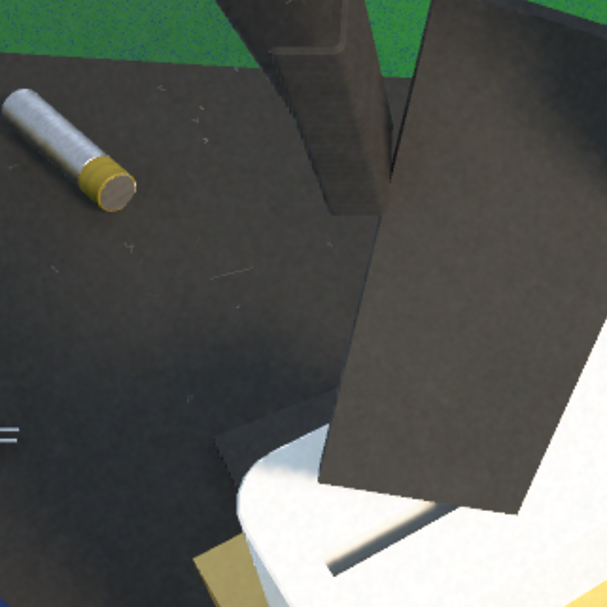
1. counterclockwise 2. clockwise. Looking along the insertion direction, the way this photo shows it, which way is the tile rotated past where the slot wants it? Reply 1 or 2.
2
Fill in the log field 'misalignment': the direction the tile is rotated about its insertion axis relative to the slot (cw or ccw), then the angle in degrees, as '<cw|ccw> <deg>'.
cw 34.1
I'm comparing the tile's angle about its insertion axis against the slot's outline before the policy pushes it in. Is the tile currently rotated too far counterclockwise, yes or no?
No.
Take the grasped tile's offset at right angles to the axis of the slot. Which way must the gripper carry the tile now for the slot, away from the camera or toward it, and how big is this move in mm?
Toward the camera, 0.7 mm.
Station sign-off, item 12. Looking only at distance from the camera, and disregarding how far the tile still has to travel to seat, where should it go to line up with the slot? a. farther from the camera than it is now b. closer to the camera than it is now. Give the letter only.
b
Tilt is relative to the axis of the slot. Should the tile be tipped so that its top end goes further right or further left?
left
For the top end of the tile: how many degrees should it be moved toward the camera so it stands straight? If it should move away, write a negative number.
+17.3°
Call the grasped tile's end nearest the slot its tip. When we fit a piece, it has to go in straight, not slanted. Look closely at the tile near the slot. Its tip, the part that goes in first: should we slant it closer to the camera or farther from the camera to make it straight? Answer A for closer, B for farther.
B
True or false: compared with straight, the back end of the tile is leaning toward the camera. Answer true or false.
false
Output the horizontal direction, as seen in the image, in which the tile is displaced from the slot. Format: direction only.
right
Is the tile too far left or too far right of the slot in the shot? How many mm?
Right, 1.0 mm
